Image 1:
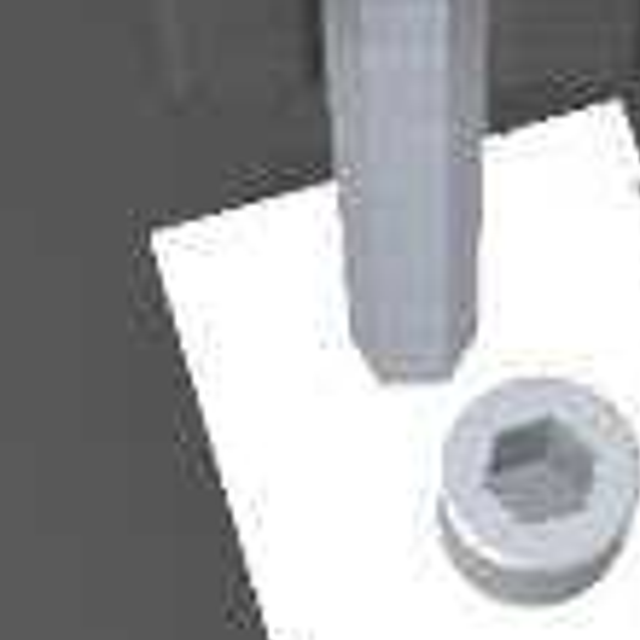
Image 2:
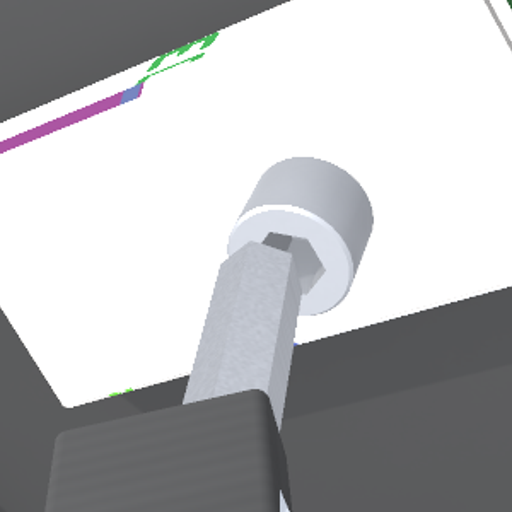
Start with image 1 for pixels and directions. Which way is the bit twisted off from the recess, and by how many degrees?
Clockwise, 15°

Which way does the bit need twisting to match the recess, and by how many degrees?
Counterclockwise, 15°

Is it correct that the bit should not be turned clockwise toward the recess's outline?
Yes

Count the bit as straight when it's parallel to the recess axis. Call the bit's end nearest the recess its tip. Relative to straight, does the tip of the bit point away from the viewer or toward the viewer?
toward

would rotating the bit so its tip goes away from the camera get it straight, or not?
yes

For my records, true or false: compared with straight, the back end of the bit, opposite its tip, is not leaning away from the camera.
False

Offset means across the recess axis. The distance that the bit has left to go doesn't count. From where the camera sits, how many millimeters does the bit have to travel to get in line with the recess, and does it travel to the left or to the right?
9.4 mm, to the right

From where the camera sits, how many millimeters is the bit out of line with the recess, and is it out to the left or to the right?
9.4 mm, to the left

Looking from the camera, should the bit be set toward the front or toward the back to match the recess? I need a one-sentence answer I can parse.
It should be set toward the front.

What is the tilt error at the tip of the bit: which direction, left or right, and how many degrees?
Right, 2°
